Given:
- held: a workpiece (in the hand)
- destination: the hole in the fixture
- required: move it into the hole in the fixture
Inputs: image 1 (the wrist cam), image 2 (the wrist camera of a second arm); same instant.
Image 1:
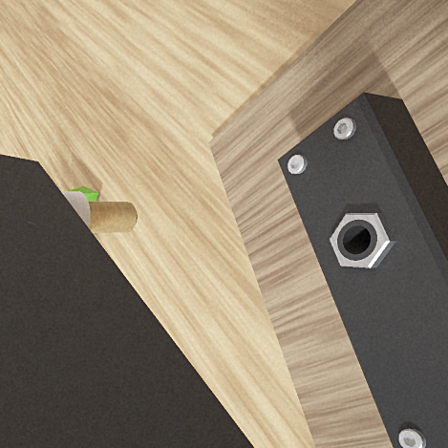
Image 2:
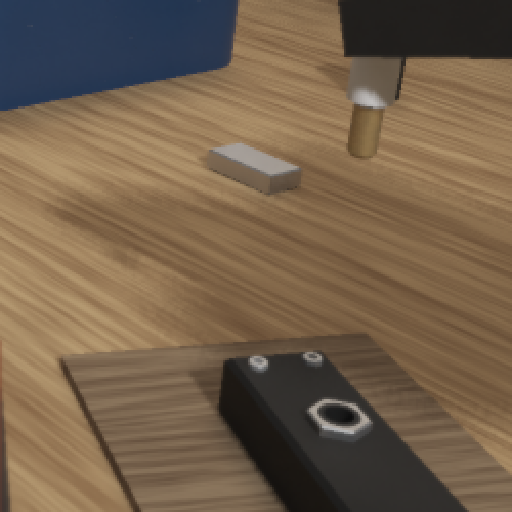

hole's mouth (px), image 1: [356, 240]
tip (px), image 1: [131, 217]
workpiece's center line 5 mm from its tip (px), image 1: [107, 217]
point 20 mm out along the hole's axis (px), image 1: [287, 237]
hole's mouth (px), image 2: [339, 414]
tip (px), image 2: [361, 154]
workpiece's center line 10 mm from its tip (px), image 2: [369, 104]
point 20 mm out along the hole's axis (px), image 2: [354, 326]
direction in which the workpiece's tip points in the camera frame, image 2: [-0.05, 0.92, 0.38]
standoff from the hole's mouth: 54 mm
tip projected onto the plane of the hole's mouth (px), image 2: [320, 404]
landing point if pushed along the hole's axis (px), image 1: [340, 226]

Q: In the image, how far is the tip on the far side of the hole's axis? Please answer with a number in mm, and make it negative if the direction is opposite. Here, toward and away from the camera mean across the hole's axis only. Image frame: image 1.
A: 4

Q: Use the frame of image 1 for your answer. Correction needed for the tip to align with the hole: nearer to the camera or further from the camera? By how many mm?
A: nearer, 4 mm
